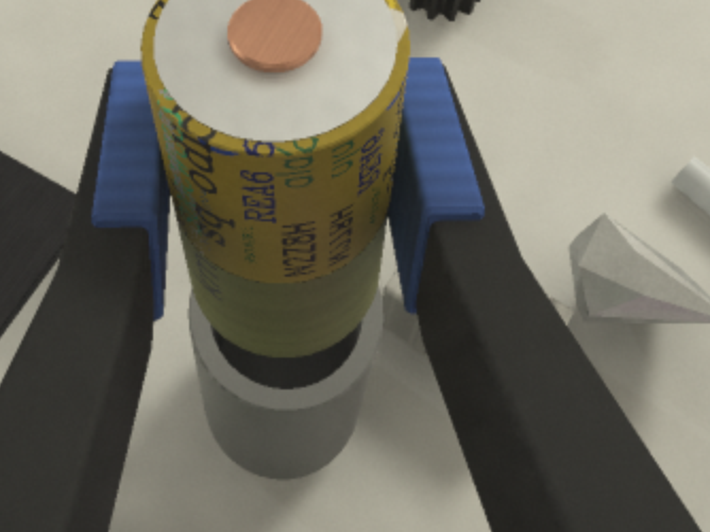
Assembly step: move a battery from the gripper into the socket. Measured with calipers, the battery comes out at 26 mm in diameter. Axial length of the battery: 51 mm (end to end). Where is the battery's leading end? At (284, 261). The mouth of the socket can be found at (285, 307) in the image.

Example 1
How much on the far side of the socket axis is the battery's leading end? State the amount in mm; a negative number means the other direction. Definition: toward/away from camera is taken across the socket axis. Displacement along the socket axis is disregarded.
-7.1

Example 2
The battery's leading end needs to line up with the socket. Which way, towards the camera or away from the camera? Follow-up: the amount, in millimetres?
away, 7.1 mm

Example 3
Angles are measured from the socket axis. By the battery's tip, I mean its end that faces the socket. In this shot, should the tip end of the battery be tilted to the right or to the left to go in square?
It should be tilted to the left.

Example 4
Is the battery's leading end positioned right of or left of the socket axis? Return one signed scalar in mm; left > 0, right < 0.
+0.5

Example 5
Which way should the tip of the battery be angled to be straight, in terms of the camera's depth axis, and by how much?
Away from the camera, 2°

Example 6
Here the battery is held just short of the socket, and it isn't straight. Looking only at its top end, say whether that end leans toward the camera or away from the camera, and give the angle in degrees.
Away from the camera, 2°
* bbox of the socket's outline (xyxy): [209, 234, 362, 388]
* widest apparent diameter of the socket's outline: 155 px
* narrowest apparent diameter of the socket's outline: 153 px
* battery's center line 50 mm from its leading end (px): (274, 36)
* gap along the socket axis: 37.5 mm
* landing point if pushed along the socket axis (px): (281, 350)
